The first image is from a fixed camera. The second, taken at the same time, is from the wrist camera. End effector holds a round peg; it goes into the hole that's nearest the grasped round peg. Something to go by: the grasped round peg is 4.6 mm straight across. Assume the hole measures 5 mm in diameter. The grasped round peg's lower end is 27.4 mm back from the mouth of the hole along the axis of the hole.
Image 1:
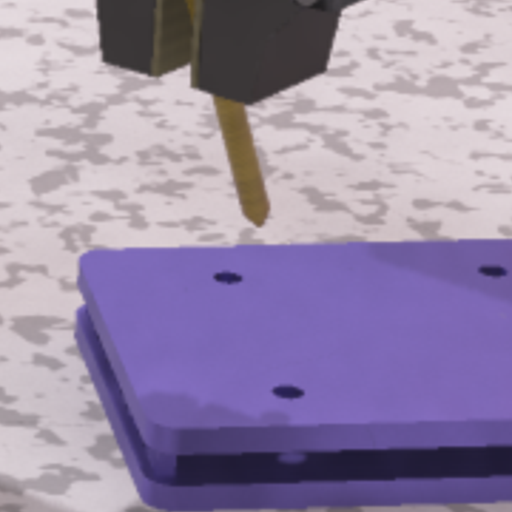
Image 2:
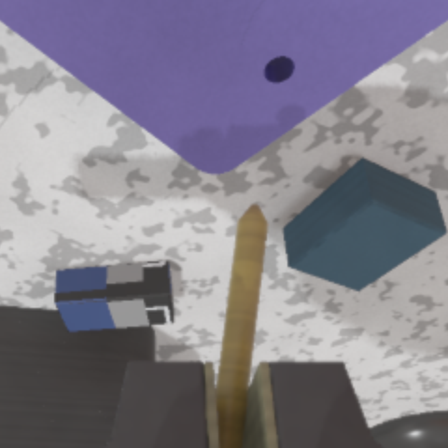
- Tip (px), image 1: (260, 225)
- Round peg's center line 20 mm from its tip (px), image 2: (238, 335)
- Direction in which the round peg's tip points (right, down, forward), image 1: [0.30, 0.82, 0.49]
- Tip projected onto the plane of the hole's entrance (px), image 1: (248, 384)
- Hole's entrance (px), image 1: (288, 392)
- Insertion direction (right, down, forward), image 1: [0.00, 0.91, 0.42]
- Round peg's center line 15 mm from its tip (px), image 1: (239, 142)
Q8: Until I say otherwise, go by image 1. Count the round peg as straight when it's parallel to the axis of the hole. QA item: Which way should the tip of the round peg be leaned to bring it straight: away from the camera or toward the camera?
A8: The tip should be leaned 9° toward the camera.
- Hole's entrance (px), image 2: (279, 69)
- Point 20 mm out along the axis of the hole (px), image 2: (293, 159)
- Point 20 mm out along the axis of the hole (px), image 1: (297, 275)
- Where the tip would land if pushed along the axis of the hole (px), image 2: (240, 80)
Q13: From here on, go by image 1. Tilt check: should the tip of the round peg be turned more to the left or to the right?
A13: left
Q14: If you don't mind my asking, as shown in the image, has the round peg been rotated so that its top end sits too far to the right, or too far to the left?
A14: Its top end sits 16° too far to the left.
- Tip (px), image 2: (254, 206)
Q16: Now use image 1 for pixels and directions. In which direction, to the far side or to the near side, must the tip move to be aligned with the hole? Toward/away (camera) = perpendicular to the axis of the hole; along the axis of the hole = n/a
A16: Near side
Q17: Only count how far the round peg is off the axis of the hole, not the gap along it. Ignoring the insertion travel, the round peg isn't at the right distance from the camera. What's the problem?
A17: It's too far from the camera.
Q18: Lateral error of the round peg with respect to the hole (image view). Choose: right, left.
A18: Left
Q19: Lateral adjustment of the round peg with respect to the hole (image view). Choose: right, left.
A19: Right
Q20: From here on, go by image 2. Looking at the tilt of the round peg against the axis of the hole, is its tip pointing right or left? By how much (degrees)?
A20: 13 degrees right
